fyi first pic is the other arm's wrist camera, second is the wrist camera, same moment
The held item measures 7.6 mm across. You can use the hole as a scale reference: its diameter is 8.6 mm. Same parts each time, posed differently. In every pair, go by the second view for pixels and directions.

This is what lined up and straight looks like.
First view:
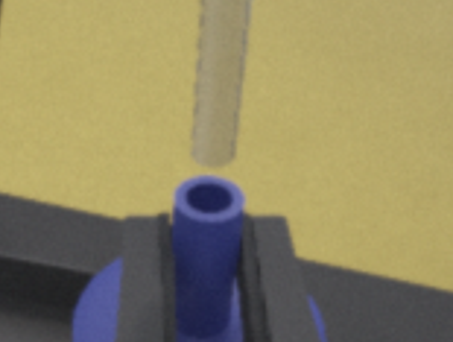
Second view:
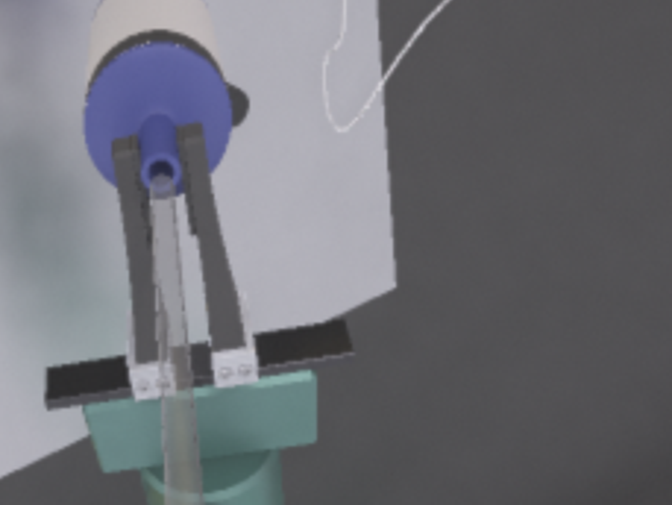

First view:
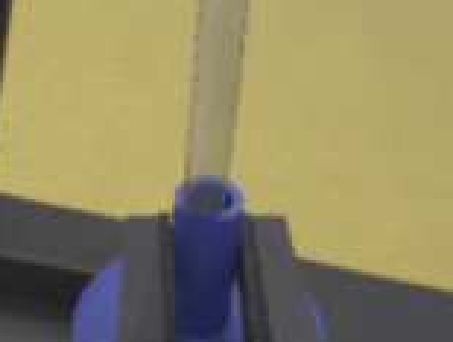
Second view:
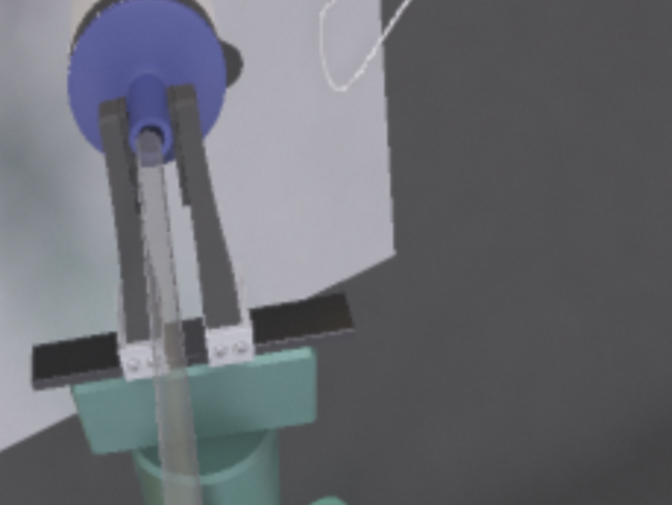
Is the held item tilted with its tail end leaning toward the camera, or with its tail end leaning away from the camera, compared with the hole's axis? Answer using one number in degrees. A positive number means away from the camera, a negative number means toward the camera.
3
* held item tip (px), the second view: [148, 143]
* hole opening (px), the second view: [150, 138]
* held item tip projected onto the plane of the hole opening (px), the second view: [148, 142]

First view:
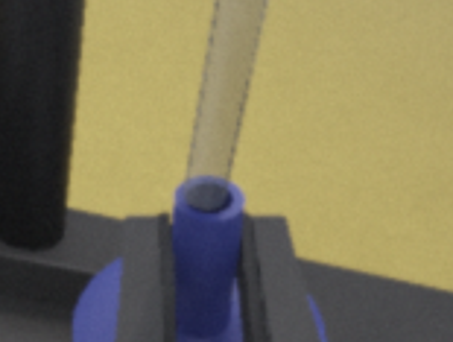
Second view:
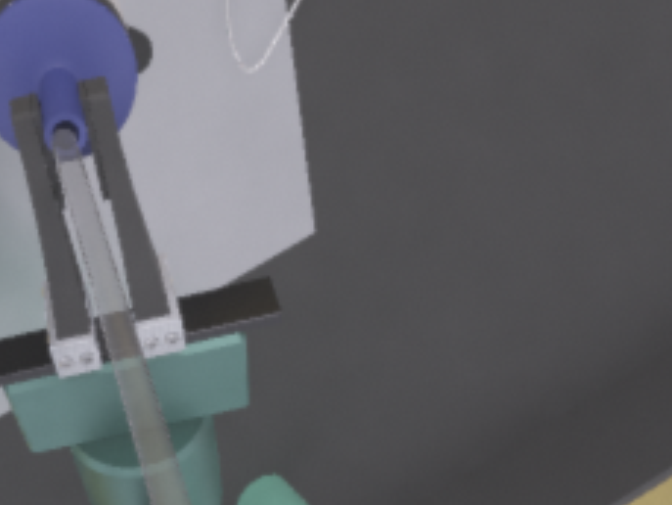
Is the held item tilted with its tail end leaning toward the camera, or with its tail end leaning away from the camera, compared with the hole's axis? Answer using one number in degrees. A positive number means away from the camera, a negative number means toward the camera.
3
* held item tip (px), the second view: [63, 141]
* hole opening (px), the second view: [65, 135]
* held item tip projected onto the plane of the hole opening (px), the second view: [63, 138]
